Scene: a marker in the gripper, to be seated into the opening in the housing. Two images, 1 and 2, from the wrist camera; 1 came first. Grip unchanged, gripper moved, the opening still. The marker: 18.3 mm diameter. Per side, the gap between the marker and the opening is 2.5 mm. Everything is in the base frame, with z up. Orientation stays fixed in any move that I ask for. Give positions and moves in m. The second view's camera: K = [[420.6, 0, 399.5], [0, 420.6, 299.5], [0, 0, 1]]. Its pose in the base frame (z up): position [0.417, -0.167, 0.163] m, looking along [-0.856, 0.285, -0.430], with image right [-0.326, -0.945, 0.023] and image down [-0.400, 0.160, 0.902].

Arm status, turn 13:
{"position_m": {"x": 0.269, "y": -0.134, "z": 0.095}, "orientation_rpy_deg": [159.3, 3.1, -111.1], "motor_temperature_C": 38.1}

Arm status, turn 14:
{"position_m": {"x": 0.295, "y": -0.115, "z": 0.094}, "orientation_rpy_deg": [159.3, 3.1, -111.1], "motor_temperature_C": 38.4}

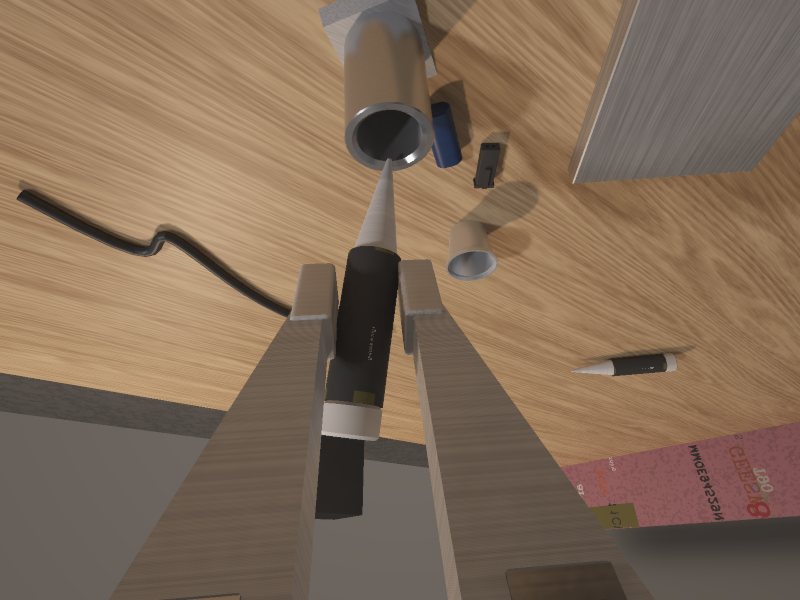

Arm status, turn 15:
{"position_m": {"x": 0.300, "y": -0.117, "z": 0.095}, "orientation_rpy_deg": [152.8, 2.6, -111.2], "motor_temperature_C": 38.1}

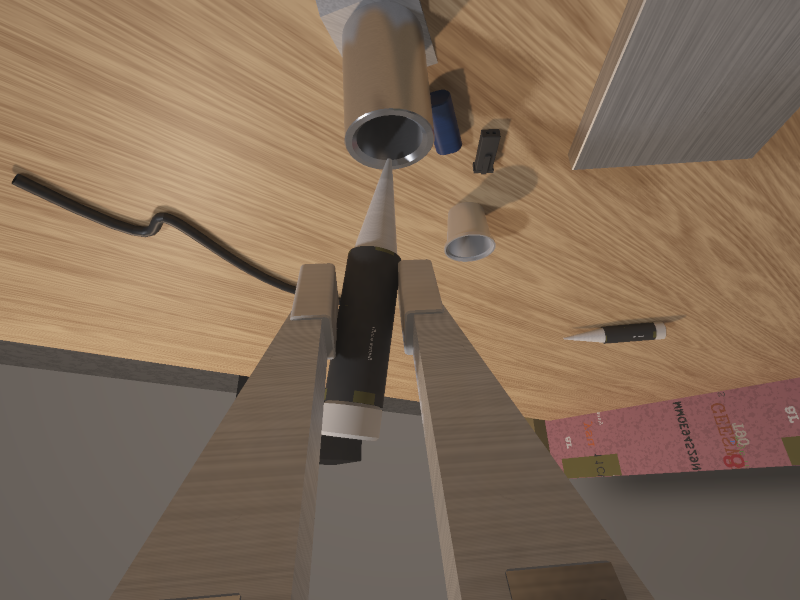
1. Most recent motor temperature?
38.1 C
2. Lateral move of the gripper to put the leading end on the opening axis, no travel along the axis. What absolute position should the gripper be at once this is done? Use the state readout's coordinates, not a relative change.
{"x": 0.308, "y": -0.120, "z": 0.096}
